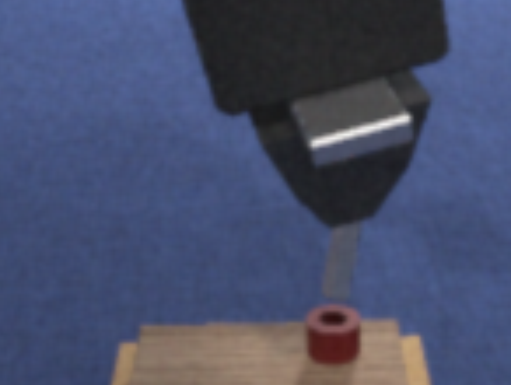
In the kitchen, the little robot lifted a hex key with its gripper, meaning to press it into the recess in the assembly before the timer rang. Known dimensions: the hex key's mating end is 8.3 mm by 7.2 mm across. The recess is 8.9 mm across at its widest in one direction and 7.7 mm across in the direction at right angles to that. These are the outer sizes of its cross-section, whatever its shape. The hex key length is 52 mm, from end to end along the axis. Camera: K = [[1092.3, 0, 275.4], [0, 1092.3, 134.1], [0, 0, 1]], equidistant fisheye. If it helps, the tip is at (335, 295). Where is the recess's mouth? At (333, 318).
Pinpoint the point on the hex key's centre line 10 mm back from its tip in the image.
(341, 262)
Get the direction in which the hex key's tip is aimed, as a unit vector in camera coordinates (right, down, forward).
[-0.15, 0.96, 0.22]
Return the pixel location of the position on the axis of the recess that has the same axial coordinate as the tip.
(333, 294)
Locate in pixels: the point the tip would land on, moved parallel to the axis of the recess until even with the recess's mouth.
(335, 319)
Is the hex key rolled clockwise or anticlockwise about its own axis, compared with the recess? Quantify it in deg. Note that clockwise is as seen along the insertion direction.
Can't tell exactly from this view: somewhere between 4° anticlockwise and 57° anticlockwise. I'd look again from closer, or from another side.
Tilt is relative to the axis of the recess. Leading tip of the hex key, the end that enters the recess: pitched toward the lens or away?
Toward the lens
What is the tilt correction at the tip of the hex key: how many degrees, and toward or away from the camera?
9° away from the camera
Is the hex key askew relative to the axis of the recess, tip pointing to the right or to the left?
left
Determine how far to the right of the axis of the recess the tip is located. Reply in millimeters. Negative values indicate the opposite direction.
1
